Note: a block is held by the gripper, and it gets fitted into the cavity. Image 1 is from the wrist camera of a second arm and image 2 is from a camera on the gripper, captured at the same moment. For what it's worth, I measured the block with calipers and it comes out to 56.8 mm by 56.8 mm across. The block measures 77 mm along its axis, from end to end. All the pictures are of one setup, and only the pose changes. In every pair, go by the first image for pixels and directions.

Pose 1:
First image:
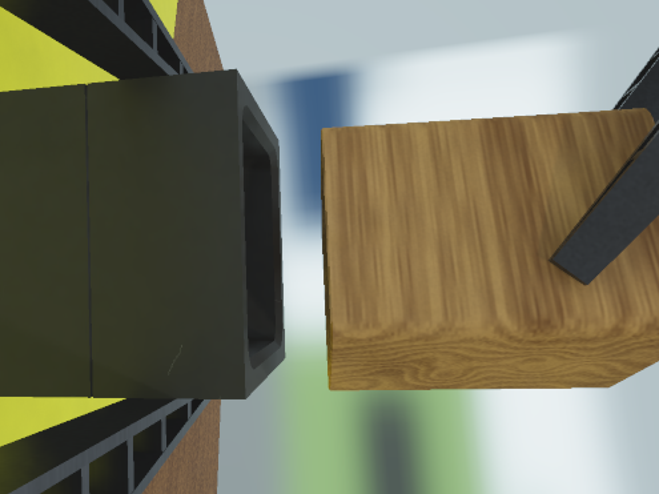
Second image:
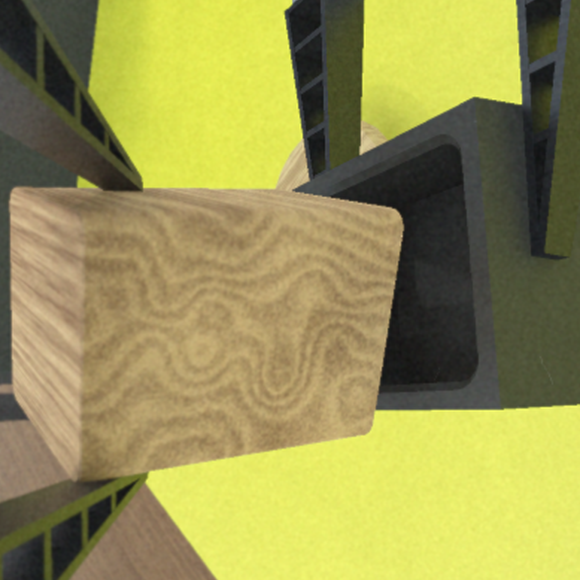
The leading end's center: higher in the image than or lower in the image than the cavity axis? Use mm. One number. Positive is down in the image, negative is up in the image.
7.7
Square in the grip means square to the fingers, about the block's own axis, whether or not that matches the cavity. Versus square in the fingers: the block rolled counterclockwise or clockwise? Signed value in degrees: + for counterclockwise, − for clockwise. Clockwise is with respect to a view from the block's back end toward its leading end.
-19
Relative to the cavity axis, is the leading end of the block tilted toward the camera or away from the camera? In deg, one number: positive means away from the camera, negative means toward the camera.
-4
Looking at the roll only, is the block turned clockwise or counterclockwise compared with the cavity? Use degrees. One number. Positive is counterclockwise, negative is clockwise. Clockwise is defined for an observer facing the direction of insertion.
-22
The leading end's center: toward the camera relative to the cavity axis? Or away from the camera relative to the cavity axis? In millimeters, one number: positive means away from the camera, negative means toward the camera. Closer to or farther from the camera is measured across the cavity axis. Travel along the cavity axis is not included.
5.5
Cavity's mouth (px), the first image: (265, 242)
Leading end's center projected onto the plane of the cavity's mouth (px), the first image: (269, 270)
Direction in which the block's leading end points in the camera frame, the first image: [-0.99, 0.04, 0.13]

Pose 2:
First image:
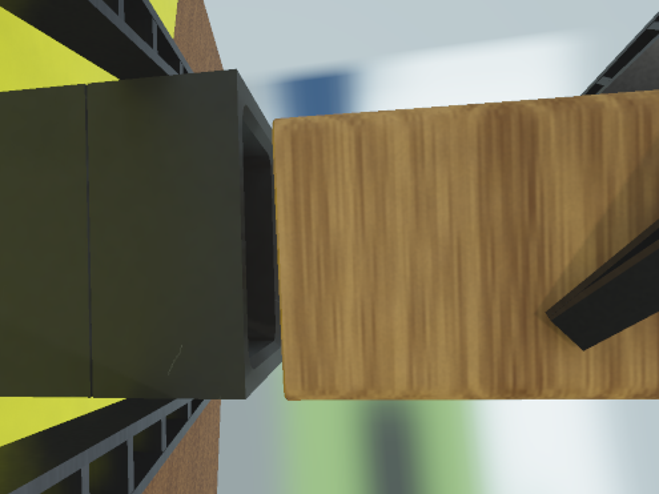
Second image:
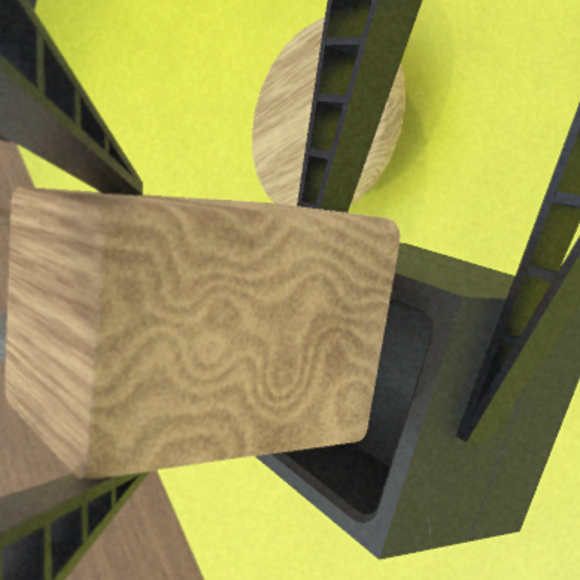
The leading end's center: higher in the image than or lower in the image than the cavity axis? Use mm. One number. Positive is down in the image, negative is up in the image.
3.3
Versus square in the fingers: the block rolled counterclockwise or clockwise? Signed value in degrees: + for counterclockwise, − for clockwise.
-17
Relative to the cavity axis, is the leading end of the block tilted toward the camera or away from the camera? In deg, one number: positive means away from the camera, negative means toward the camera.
-2
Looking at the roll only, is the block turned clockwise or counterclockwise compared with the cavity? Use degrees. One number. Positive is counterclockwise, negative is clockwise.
6
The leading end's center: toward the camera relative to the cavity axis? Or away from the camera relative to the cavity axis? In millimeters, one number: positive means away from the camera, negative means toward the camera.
-18.7
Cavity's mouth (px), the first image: (265, 242)
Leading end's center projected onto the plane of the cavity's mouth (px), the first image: (254, 255)
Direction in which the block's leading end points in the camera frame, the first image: [-0.99, 0.04, 0.16]

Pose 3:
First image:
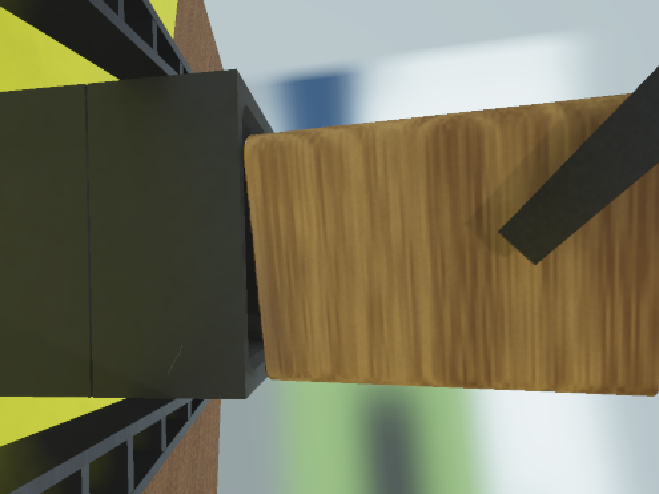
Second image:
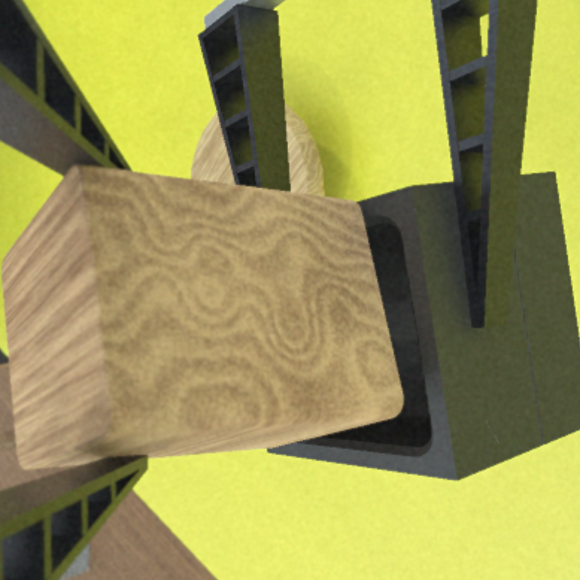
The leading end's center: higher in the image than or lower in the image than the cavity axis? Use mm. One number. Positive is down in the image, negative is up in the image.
0.3
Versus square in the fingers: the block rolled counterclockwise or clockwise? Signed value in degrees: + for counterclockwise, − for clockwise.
14
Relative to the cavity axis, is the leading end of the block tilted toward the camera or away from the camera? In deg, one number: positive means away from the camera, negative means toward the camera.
10
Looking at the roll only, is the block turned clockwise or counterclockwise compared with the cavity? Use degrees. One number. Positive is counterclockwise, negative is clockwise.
14
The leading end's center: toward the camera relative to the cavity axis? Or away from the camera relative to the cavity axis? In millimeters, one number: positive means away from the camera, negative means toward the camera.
-3.6
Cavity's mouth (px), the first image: (265, 242)
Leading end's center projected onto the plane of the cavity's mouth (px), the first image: (263, 243)
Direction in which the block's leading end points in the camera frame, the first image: [-0.93, 0.03, 0.37]

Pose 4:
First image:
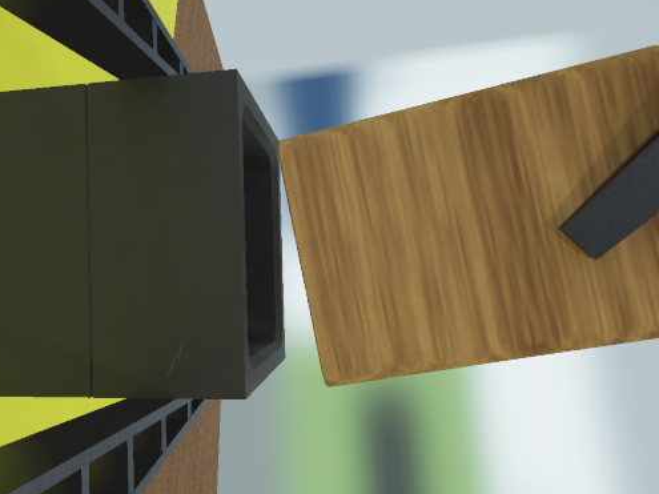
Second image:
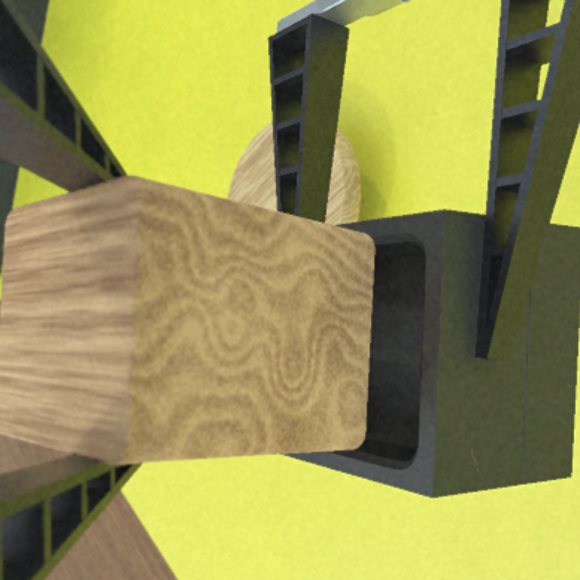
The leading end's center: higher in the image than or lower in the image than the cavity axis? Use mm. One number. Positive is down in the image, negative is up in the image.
5.8
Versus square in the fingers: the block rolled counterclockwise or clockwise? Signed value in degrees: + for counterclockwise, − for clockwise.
-4
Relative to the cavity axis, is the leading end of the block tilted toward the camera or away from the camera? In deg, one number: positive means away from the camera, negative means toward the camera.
3
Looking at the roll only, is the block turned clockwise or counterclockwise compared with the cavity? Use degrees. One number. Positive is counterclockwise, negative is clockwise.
2
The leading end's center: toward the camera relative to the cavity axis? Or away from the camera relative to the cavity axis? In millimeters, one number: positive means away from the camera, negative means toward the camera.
-2.3
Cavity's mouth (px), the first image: (265, 242)
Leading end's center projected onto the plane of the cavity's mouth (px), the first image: (265, 263)
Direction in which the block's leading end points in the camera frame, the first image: [-0.95, 0.20, 0.25]
